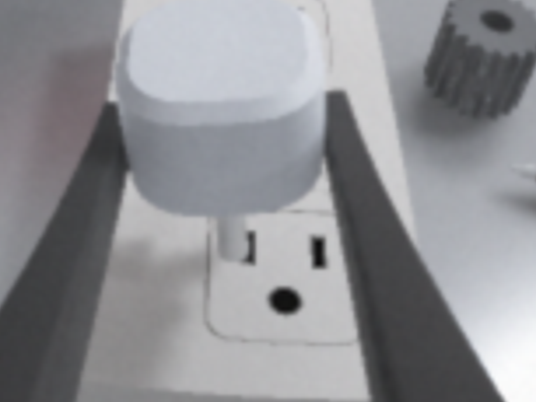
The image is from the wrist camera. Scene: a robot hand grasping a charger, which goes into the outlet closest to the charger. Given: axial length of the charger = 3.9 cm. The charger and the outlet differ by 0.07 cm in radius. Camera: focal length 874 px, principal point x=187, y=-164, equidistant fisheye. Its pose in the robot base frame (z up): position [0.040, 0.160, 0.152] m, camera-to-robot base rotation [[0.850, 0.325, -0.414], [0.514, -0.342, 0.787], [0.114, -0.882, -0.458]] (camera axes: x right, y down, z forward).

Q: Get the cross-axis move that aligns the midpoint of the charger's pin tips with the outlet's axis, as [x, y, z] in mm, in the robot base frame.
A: [9.9, 3.8, 0.0]
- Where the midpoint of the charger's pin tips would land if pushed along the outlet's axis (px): x=223, y=262
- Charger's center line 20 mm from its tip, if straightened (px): x=253, y=145
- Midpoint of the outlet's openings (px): x=284, y=273

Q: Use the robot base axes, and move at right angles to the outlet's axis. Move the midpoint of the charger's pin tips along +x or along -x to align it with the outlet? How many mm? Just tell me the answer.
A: 9.9 mm +x
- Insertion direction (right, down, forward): [-0.11, 0.88, 0.46]
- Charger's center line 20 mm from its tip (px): x=225, y=141
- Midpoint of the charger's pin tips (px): x=232, y=225
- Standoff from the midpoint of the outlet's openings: 10.9 mm

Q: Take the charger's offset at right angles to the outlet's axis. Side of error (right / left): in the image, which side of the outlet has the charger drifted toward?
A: Left

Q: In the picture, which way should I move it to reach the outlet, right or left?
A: right

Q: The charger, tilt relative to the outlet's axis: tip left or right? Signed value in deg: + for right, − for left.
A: +12

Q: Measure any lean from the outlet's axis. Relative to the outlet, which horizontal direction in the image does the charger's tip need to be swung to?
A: Left
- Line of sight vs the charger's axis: 40°

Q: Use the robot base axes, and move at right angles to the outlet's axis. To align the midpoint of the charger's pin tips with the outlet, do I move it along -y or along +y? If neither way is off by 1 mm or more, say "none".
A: +y
